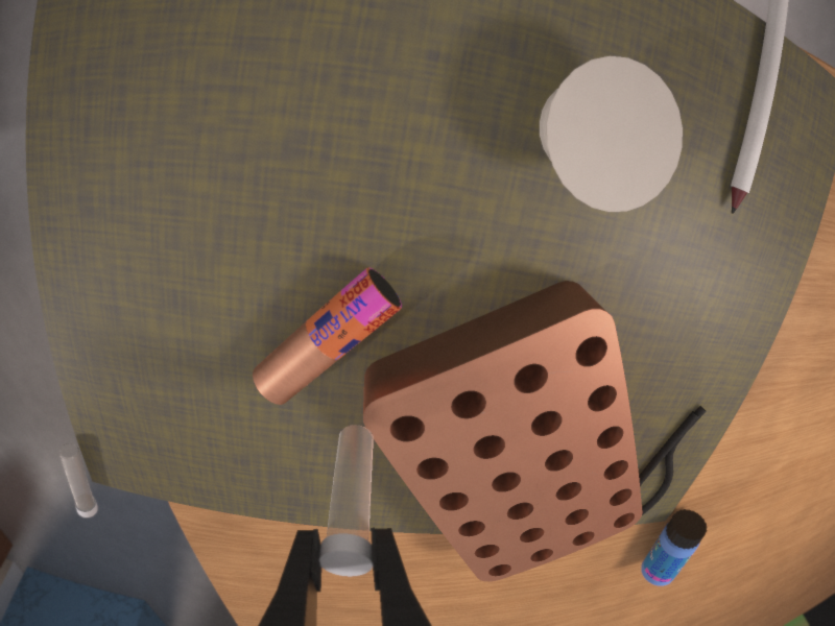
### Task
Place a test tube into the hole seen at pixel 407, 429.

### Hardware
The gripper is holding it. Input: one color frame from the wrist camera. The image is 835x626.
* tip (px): (356, 436)
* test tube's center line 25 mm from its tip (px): (352, 482)
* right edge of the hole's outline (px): (424, 428)
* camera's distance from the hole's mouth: 19.0 cm
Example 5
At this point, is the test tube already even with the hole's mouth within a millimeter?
no
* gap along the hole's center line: 7.1 mm
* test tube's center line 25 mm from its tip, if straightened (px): (354, 481)
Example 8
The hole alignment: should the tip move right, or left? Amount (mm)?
21.1 mm right
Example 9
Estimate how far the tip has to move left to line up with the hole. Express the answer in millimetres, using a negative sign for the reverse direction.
-21.1
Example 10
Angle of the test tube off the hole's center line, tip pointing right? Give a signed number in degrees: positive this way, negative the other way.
2.1
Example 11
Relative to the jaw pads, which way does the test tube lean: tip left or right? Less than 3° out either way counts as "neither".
right
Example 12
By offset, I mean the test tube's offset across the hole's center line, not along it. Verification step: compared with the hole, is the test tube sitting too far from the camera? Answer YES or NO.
NO
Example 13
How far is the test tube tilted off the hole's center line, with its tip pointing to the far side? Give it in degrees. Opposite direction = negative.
-1.8
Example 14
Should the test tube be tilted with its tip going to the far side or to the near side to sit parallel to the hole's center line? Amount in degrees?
1.8° to the far side
